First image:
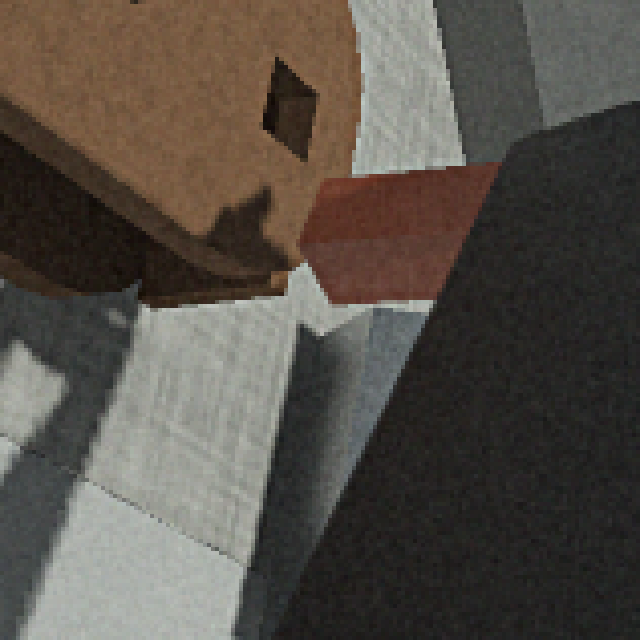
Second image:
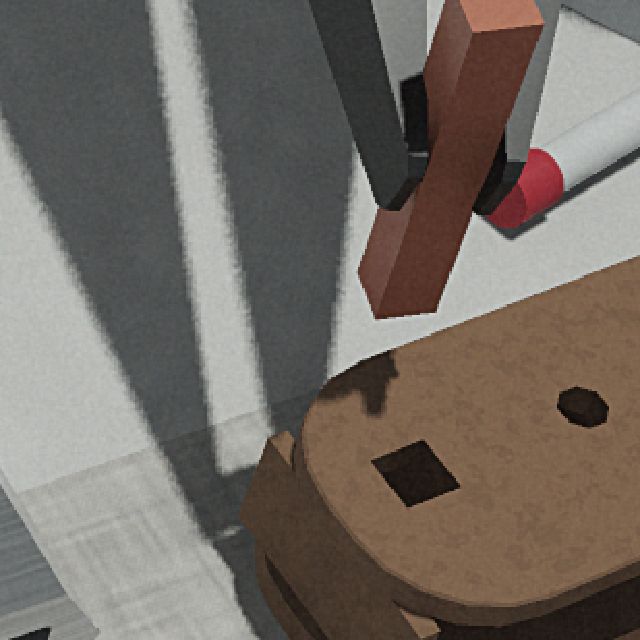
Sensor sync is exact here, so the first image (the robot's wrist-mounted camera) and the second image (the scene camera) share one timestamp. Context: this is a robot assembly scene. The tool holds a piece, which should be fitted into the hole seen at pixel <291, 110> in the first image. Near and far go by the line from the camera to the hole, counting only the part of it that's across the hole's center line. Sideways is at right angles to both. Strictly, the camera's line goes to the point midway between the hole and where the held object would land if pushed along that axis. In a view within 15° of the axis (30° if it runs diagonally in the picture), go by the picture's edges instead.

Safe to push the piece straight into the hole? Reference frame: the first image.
No. Tilt the piece's rear end 2° up in the image and 3° closer to the camera, pivoting on its tip. Twist it 18° counterclockwise, as seen from its rear end. Shift the piece 13 mm up in the image and 16 mm farther from the camera. Then slide it straight in.
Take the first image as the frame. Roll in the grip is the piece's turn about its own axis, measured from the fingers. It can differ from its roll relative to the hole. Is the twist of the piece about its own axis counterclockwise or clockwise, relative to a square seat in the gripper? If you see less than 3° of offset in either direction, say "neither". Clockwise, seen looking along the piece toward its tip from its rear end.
Counterclockwise
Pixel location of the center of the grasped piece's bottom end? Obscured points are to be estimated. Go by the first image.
(327,242)
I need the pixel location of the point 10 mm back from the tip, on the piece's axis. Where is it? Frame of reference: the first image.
(426,234)
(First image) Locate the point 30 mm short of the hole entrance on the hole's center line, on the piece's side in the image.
(552,65)
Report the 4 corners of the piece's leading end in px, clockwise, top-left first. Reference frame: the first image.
(322,179), (356,240), (331,305), (296,244)
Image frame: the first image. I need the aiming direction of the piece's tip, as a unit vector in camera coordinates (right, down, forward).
[-0.92, 0.12, 0.36]
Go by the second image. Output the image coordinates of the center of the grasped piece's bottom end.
(396,292)
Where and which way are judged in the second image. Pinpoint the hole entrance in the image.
(415,473)
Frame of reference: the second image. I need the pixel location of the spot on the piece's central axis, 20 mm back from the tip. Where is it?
(433,186)
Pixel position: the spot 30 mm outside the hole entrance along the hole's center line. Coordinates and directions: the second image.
(489,320)
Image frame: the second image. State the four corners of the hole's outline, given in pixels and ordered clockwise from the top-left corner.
(369,460), (423,439), (461,486), (407,508)
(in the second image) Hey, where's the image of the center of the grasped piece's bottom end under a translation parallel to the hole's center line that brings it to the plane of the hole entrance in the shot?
(371,351)
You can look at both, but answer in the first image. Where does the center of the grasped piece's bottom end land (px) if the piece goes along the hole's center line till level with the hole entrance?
(219,255)
